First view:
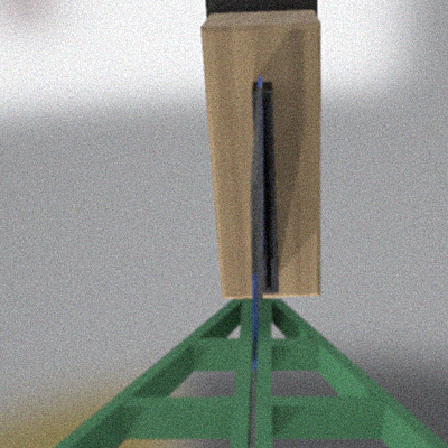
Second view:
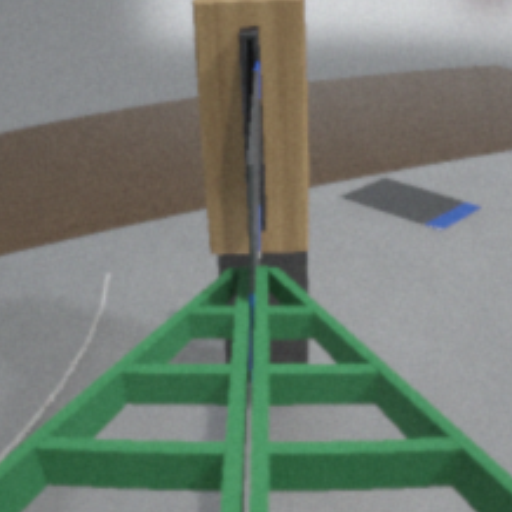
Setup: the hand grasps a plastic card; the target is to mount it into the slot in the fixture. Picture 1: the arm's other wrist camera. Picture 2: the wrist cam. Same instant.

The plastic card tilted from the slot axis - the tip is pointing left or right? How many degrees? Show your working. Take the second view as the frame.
Tip at x=258, y=156
50 mm back along its center line: x=255, y=229
If it were straight, that would be at x=255, y=229
The difference has a component of 0.0 px right
At about 4.73 px/mm, that's 0.0 / 4.73 = 0.0 mm
Its back end leans asin(0.0 / 50) = 0° that way
=> 0 degrees

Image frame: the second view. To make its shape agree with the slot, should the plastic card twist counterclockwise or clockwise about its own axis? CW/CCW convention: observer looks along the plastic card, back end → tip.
Counterclockwise

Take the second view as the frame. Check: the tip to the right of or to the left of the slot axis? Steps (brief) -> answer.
Tip at x=258, y=156, slot at x=253, y=136
Gap along the axis ≈ 0.2 mm
Pushed straight in, it lands at x=258, y=156
Its miss has a component of 6.0 px right
Scale that way ≈ 3.59 px/mm
Offset = 6.0 / 3.59 = 1.7 mm
=> Right

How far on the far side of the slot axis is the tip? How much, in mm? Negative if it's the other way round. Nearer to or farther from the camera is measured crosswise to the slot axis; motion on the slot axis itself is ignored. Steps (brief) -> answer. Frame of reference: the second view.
The second view: tip at x=258, y=156, slot at x=253, y=136
The first view: tip at x=261, y=180, slot at x=266, y=200
Let g be the gap along the axis, d the offset away from the second view's camera, and s the offset to the right in the second view
s ≈ 1.7 mm
In the second view it looks 5.6 mm out along the axis: 0.28 g + 0.96 d - 0.02 s = 5.6
In the first view it looks -5.5 mm out along the axis: 0.33 g - 0.94 d - 0.04 s = -5.5
Solving: g = 0.1 mm, d = 5.8 mm
=> 5.8
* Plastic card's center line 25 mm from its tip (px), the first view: x=260, y=212
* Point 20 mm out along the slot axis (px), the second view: x=251, y=159
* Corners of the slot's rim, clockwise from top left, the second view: x=246, y=43, x=251, y=43, x=259, y=222, x=254, y=222
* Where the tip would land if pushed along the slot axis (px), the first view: x=261, y=180

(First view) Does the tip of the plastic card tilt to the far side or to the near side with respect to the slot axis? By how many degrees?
0 degrees
